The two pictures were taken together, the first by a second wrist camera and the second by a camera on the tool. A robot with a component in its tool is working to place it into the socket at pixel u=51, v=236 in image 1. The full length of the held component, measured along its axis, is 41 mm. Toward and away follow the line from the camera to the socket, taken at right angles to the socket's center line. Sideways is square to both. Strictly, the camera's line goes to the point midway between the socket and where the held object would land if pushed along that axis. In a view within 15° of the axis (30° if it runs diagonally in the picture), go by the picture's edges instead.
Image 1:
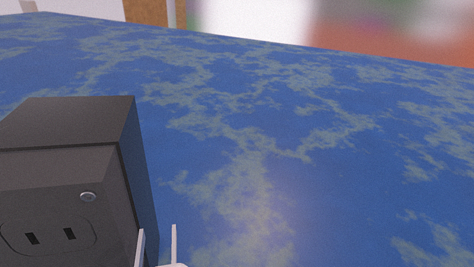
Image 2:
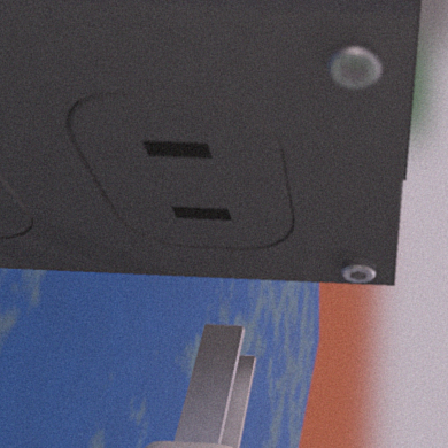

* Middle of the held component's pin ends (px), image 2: (232, 340)
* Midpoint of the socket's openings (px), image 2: (190, 183)
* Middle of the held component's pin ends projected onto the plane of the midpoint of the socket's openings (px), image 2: (236, 323)
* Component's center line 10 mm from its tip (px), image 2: (218, 402)
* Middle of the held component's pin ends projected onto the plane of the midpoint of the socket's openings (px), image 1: (159, 224)
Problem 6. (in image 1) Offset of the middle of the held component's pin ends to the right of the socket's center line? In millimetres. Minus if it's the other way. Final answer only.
38.0
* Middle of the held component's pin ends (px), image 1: (158, 230)
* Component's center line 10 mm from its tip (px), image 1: (157, 253)
